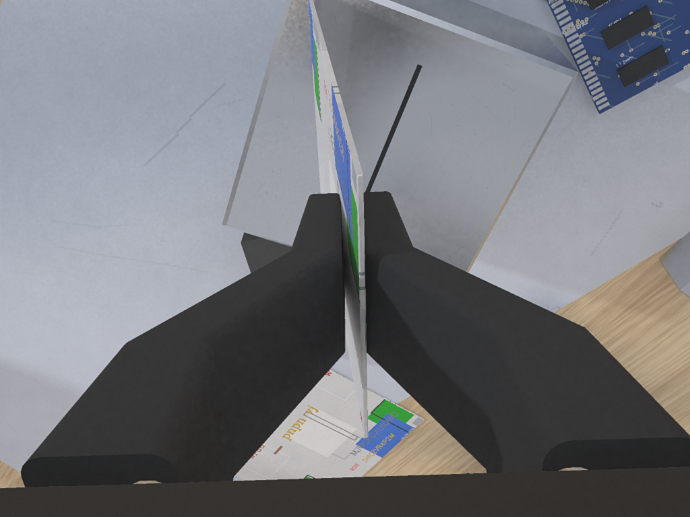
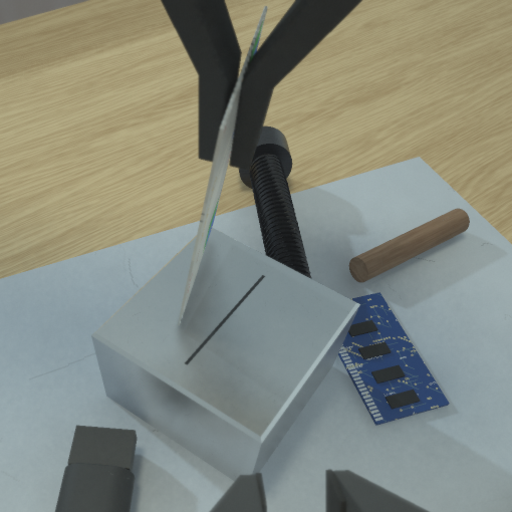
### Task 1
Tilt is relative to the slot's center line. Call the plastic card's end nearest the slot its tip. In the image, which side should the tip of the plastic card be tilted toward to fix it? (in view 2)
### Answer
Right
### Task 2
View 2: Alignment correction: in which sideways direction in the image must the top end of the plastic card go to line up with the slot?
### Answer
Left
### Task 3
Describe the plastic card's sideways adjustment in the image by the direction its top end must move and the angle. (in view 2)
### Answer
Left, 8°
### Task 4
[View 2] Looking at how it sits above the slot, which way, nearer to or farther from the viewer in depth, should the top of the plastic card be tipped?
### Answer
Away from the viewer
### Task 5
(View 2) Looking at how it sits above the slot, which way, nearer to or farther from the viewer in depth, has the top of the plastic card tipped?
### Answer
Toward the viewer
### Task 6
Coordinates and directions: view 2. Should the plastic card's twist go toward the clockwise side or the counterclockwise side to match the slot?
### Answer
clockwise
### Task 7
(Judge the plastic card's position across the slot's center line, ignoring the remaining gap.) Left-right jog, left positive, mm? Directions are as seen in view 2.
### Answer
-13 mm
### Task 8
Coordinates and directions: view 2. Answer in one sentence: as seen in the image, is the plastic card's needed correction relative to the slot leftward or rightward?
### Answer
Its needed correction is rightward.
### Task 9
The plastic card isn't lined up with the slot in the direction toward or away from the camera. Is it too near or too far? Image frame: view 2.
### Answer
Too far
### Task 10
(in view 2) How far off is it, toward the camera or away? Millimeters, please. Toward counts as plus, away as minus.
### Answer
-20 mm
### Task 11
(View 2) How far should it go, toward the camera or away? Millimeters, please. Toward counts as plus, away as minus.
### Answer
+20 mm
